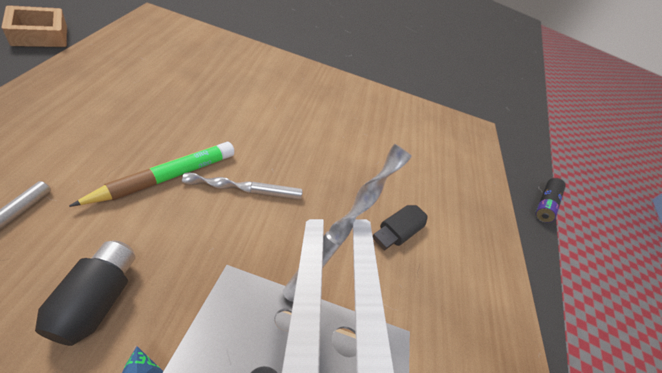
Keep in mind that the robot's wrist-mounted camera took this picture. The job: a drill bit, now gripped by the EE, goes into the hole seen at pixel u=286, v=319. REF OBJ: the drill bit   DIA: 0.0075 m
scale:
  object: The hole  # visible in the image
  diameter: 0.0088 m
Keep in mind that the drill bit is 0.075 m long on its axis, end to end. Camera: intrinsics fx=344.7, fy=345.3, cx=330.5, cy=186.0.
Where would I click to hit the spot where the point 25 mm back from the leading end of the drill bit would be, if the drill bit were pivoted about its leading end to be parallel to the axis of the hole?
(303, 257)
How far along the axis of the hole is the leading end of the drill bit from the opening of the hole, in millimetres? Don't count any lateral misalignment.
1.3 mm
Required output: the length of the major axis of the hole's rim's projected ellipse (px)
22
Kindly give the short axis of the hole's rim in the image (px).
21
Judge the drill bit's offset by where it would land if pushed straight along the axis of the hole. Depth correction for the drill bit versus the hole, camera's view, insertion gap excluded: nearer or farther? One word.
nearer
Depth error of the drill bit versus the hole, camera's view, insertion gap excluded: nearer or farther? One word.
farther
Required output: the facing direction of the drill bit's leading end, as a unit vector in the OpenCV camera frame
[-0.56, 0.76, 0.33]
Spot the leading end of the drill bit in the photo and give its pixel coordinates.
(289, 295)
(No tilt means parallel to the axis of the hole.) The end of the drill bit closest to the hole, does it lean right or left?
It leans left.
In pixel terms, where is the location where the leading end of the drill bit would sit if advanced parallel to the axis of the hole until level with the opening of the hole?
(288, 297)
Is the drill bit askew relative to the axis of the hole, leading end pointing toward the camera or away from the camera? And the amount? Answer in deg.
17° toward
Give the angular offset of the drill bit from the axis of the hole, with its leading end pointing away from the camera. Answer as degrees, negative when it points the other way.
-17
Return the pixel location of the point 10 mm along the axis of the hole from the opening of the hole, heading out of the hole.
(292, 305)
